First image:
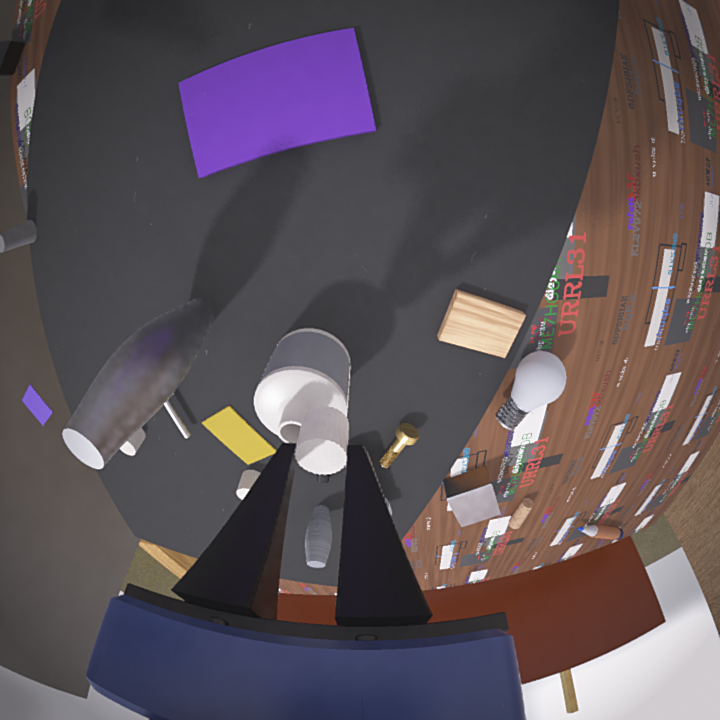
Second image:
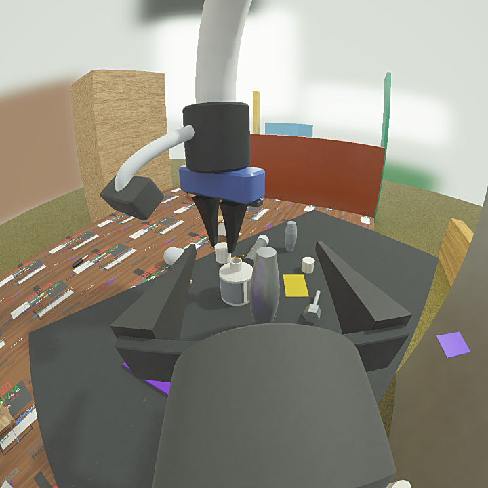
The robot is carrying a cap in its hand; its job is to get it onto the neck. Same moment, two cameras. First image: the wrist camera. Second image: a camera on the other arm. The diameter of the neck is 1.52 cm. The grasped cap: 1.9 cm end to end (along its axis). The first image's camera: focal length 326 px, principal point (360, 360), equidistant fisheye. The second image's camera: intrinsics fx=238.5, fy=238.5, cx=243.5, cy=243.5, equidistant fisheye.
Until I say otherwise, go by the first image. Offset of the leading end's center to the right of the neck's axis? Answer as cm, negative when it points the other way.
+1.24
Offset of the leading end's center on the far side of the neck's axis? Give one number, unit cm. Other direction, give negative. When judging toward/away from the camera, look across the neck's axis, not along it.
-1.01
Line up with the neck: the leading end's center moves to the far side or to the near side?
Far side
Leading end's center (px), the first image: (325, 424)
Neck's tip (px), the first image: (293, 433)
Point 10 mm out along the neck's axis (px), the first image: (290, 450)
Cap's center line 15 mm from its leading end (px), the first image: (321, 449)
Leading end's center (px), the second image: (223, 259)
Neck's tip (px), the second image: (236, 260)
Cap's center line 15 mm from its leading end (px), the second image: (222, 249)
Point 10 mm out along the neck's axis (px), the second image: (235, 253)
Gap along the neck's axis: 0.05 cm
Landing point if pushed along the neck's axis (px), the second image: (223, 259)
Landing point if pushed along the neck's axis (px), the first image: (325, 423)
